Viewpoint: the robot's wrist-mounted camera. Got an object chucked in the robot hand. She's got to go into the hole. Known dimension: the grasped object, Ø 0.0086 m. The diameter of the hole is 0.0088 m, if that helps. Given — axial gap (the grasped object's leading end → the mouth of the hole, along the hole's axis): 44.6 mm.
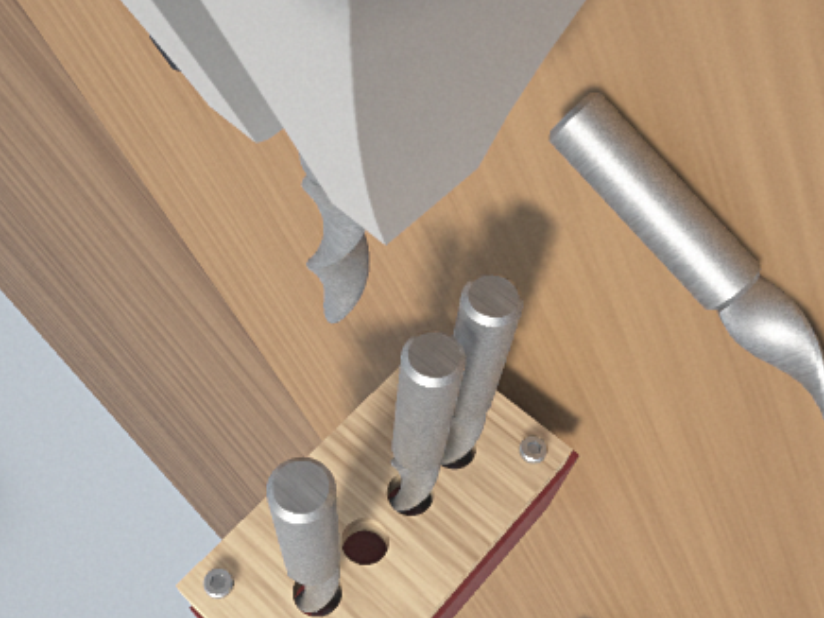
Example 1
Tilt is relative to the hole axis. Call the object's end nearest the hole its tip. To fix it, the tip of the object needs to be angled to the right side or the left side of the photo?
It needs to be angled to the right side.
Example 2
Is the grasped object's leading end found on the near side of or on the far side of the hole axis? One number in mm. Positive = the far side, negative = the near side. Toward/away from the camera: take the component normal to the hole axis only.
23.9
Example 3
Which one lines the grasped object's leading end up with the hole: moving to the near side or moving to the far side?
Near side
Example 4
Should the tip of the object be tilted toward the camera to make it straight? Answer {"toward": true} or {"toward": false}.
{"toward": true}
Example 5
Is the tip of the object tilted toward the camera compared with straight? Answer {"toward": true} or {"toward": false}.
{"toward": false}
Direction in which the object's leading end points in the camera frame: [-0.03, 0.29, 0.96]
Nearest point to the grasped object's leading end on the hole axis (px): [369, 445]
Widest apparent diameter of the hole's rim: 48 px
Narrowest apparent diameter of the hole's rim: 47 px
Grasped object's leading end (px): [337, 297]
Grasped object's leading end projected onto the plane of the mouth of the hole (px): [341, 421]
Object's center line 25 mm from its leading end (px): [338, 219]
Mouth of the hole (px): [365, 541]
